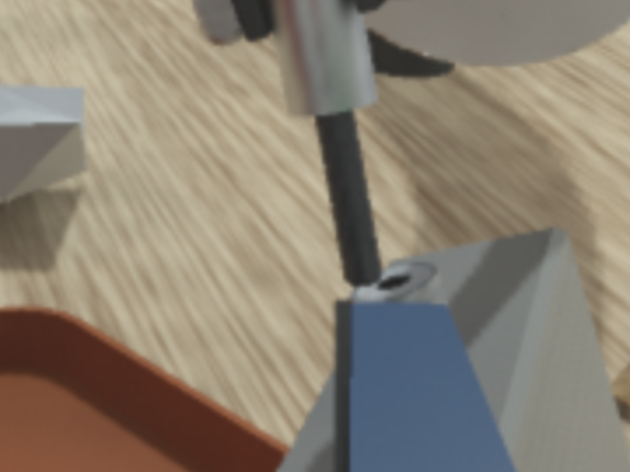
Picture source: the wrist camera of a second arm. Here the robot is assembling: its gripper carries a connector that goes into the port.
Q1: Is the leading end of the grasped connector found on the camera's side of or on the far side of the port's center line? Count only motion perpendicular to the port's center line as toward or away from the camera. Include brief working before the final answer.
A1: Tip at [364, 283], port at [393, 282]
Gap along the axis ≈ 6.5 mm
Pushed straight in, it lands at [383, 341]
Its miss has a component of 52.7 px towards the camera
Scale that way ≈ 3.4 px/mm
Offset = 52.7 / 3.4 = 15.5 mm
So: Camera's side
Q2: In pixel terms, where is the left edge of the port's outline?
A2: [375, 288]
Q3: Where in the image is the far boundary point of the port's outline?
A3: [391, 276]
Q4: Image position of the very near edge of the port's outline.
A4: [395, 288]
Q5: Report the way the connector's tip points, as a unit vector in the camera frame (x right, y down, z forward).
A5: [0.17, 0.97, 0.15]
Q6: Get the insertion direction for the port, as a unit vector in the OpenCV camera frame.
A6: [0.29, 0.93, 0.24]
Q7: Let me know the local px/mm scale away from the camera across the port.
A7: 3.1
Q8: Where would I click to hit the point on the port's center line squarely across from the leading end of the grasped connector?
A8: [376, 229]
